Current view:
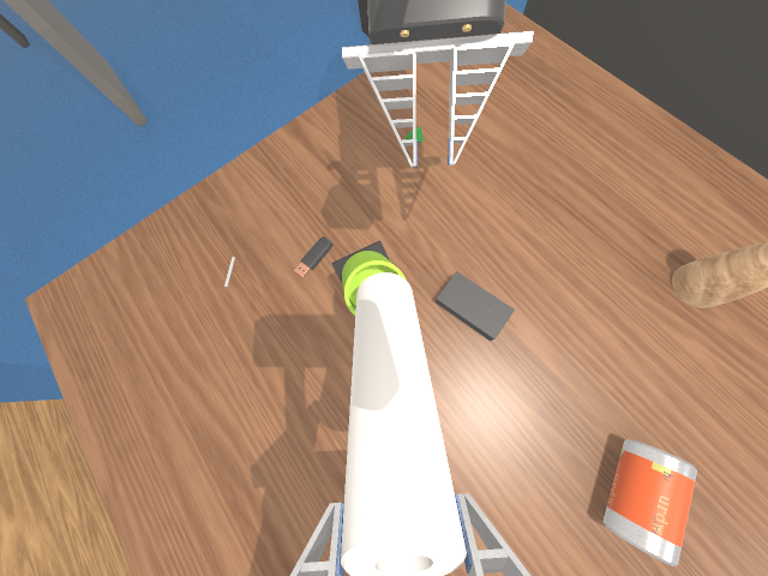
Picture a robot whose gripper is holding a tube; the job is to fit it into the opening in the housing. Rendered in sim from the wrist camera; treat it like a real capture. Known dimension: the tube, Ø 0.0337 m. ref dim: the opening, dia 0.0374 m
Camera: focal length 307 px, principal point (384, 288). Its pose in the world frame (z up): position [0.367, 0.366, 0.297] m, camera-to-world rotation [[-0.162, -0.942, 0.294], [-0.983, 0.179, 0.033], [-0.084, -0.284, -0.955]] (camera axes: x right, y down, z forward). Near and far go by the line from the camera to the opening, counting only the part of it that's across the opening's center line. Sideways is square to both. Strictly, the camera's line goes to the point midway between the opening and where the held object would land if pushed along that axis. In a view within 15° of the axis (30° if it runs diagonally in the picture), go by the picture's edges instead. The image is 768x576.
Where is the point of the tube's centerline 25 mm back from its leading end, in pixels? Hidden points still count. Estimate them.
(386, 323)
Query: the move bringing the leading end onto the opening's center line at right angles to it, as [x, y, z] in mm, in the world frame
[-1.6, 2.6, -0.6]
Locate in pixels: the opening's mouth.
(376, 292)
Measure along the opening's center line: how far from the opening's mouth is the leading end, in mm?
Hard to tell at this size: roughly 7 to 29 mm. A closer look would settle it.
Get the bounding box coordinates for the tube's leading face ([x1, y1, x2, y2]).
[356, 272, 412, 318]
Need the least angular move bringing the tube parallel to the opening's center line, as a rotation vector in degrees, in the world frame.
[7, 17, 8]
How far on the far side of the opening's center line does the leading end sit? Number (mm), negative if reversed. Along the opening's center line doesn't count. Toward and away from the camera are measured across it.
-0.7
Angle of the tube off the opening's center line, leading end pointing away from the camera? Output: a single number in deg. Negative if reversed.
-14
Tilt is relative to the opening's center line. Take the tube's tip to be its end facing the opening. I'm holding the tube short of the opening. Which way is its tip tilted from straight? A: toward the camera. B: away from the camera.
A
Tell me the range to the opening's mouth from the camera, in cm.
20.3 cm
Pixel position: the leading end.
(384, 296)
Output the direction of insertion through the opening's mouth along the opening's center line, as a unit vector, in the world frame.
[0.54, 0.15, -0.83]
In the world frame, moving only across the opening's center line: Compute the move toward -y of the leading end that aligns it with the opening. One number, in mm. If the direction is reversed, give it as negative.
-2.6
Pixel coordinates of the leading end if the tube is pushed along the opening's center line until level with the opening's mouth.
(380, 289)
